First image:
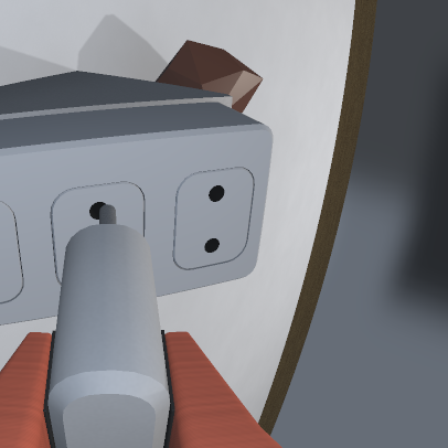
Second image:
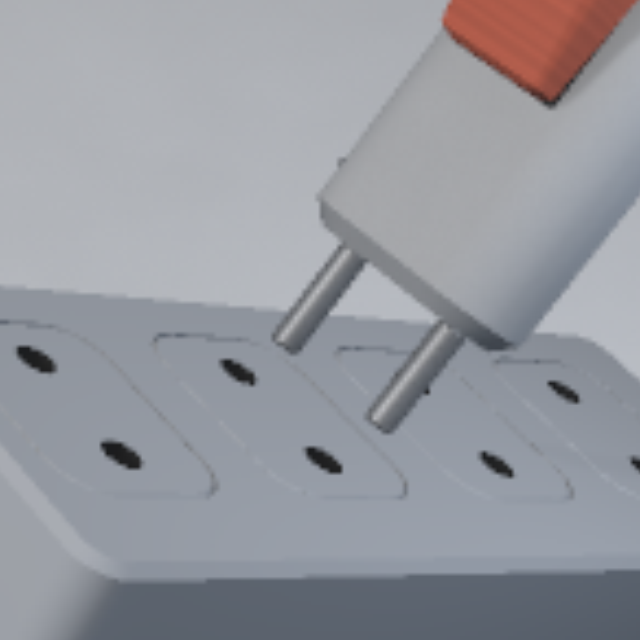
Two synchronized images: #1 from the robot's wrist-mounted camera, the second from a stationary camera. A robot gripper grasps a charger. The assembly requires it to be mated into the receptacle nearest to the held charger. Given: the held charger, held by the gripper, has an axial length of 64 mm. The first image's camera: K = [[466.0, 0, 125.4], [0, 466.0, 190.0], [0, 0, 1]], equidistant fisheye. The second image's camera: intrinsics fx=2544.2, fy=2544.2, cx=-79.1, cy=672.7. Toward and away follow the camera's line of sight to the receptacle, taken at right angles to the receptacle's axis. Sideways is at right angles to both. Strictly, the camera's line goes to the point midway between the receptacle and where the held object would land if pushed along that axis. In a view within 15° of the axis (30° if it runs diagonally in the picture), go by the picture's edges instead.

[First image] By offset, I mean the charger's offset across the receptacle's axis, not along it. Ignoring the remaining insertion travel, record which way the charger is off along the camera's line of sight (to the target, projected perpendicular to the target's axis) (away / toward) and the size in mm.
Toward, 3.7 mm
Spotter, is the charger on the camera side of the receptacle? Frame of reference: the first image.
Yes
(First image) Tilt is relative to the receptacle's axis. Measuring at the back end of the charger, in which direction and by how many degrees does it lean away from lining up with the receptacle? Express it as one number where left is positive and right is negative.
+16.2°
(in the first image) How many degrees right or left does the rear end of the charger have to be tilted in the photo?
16.2° right.
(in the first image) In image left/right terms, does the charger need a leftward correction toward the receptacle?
Yes
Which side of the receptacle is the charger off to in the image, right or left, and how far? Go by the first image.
Right, 1.9 mm
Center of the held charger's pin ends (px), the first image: (107, 239)
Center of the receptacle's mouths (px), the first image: (99, 239)
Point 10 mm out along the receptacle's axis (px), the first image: (109, 256)
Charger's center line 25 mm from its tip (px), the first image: (108, 298)
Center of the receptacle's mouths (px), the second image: (280, 415)
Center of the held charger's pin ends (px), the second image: (329, 385)
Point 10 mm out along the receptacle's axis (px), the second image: (318, 354)
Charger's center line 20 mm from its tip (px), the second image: (425, 260)
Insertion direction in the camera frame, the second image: [-0.43, 0.74, 0.52]
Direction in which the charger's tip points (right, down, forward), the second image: [-0.57, 0.77, 0.27]
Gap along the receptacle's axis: 8.0 mm
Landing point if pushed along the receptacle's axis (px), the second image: (298, 434)
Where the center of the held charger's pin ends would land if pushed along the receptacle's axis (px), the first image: (100, 226)
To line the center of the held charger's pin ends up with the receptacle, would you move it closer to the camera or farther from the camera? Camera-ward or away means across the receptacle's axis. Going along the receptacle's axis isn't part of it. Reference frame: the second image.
Farther
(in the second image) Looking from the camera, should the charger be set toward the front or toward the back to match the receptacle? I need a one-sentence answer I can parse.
It should be set toward the back.
